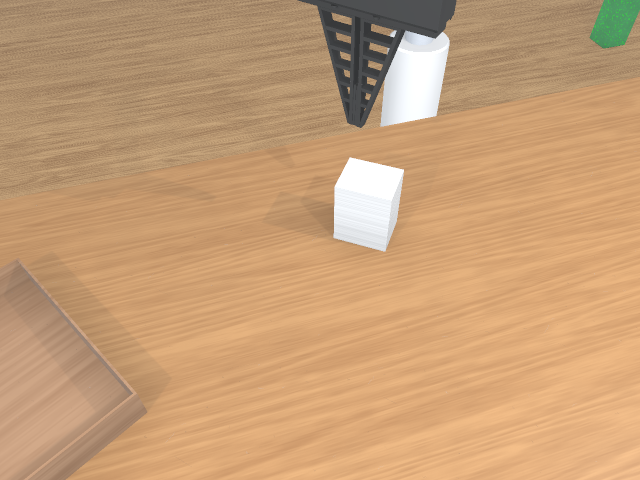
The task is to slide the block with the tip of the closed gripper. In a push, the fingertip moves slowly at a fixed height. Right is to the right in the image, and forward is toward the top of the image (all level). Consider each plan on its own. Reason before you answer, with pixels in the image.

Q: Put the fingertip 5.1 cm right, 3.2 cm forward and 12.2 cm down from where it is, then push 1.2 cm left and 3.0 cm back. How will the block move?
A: Center of mass: [367, 205]
Path: [397, 200] to [388, 220]
Looking along the push, its line passes 2.1 cm left of the center of mass.
Pushing on the left turns it clockwise.
Answer: It slides, and turns clockwise by about 15° (seen from above).

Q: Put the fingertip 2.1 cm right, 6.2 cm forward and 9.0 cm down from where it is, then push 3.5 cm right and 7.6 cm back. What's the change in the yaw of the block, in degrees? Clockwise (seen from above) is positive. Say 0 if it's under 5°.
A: Center of mass: [367, 205]
Path: [370, 158] to [411, 209]
Looking along the push, its line passes 3.1 cm left of the center of mass.
Pushing on the left turns it clockwise.
Answer: 32

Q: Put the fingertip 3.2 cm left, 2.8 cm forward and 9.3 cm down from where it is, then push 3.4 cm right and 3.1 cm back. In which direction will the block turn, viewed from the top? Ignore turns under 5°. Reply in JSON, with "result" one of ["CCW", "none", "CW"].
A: Center of mass: [367, 205]
Path: [319, 182] to [354, 203]
Looking along the push, its line passes 1.2 cm right of the center of mass.
Pushing on the right turns it counterclockwise.
Answer: {"result": "CCW"}

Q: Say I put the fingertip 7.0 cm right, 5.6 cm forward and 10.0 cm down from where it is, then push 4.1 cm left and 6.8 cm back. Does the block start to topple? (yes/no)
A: Center of mass: [367, 205]
Path: [415, 169] to [382, 214]
The push is 3.4 cm up, and the edge of the base is 2.7 cm past the center of mass.
Tipping takes table friction over about 0.8, and most tables have less.
Answer: no

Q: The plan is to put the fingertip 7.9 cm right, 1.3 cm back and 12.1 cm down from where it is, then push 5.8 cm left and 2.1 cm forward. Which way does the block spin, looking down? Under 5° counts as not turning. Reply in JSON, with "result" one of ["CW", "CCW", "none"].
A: Center of mass: [367, 205]
Path: [429, 230] to [370, 215]
Looking along the push, its line passes 0.9 cm right of the center of mass.
Pushing on the right turns it counterclockwise.
Answer: {"result": "CCW"}

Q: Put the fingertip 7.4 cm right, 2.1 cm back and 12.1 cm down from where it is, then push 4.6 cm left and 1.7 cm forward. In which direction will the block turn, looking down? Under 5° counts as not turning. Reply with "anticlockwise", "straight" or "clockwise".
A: Center of mass: [367, 205]
Path: [425, 235] to [379, 223]
The line of the push goes through the center of mass.
That leaves almost no lever to turn it.
Answer: straight
